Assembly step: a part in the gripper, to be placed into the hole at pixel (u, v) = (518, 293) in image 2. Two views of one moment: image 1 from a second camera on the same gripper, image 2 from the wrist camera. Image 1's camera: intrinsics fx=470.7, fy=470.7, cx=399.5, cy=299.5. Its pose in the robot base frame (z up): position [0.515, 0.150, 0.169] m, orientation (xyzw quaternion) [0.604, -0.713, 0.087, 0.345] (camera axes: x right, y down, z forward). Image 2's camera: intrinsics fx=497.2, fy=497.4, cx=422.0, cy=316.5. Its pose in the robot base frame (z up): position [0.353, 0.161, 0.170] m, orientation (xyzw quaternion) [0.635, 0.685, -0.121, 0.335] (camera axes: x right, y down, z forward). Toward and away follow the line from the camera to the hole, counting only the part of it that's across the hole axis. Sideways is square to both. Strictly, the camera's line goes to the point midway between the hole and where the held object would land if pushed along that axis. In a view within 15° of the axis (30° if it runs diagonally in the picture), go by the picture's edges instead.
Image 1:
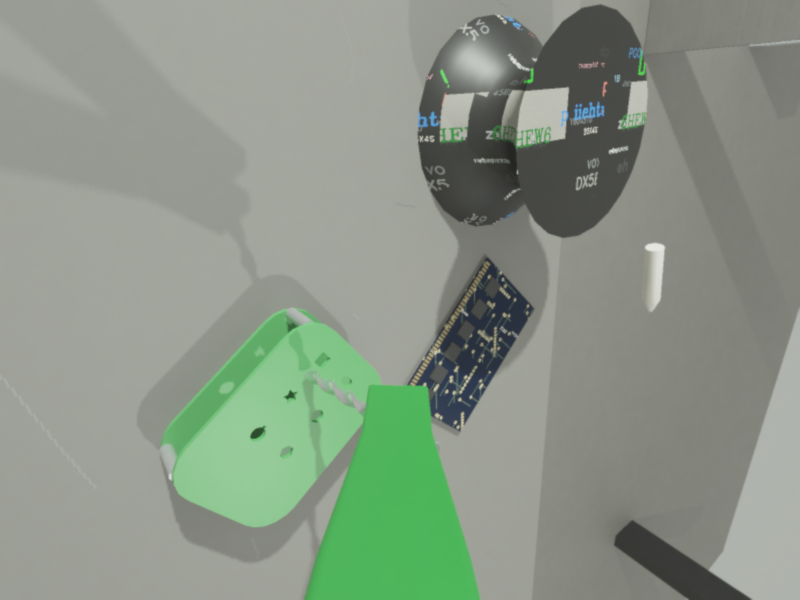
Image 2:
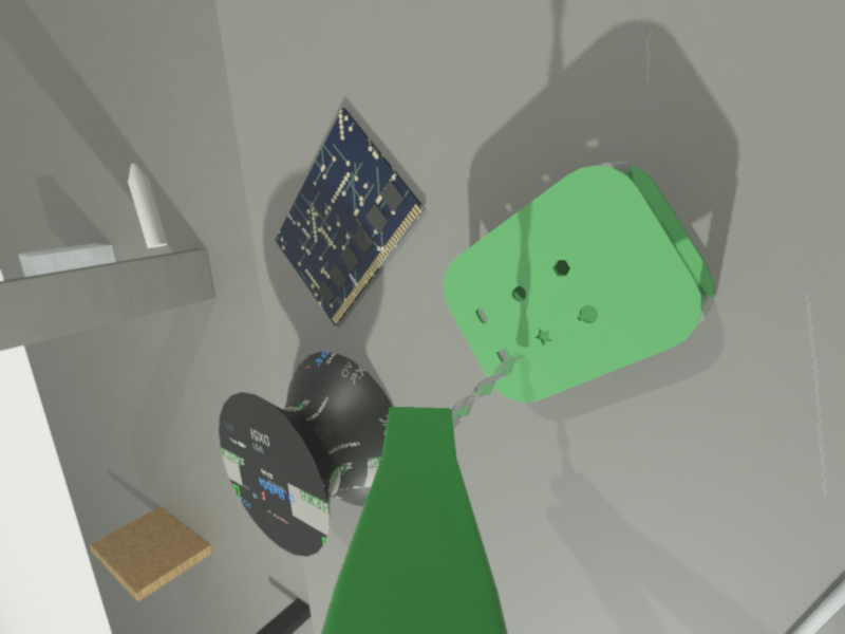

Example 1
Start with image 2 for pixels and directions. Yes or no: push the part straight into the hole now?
No. Swing the part's tail end 6° toward the top of the picture and 6° to the near side, pivoting on its leading end. Shift the part 18.8 mm toward the top of the picture and 11.5 mm to the near side. Then guide it straight in.
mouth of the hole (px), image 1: x=317, y=416
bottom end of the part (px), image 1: x=309, y=373
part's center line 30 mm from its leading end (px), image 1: x=349, y=398
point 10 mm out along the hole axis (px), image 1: x=329, y=428
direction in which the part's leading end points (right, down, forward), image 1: [-0.60, -0.15, 0.78]
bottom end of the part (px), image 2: x=519, y=356
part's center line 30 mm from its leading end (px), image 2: x=472, y=399
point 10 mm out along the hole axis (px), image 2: x=504, y=300
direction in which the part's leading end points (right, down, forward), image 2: [0.62, -0.39, 0.68]
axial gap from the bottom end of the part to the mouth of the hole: 2.3 mm
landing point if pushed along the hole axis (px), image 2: x=522, y=354
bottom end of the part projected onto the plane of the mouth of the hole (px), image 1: x=306, y=371
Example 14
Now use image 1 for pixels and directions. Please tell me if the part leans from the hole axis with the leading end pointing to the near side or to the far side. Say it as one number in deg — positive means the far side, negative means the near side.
7
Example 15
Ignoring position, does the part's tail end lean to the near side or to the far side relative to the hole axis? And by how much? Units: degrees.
near side, 7°
